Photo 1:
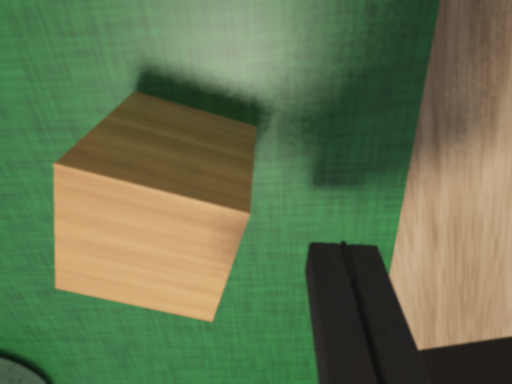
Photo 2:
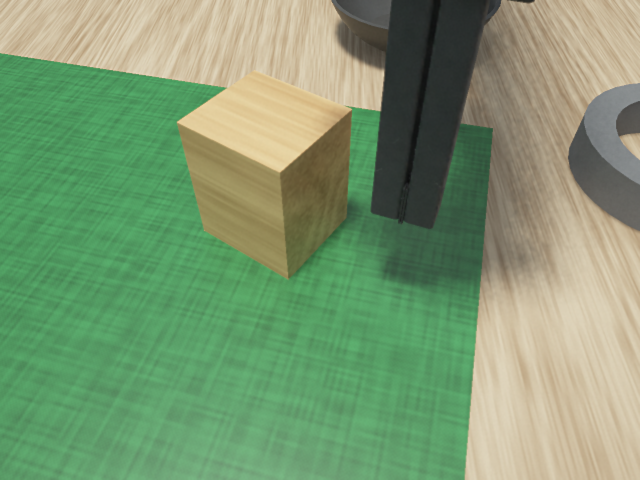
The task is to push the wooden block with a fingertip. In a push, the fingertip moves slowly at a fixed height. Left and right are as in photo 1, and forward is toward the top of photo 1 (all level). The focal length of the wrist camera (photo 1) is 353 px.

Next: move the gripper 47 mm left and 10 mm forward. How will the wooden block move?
It slides along with almost no turn.

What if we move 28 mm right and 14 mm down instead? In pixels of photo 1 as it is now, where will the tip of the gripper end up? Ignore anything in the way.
(403, 233)

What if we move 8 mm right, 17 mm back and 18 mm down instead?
(347, 258)

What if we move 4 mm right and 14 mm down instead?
(343, 232)

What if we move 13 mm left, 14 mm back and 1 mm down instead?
(301, 281)
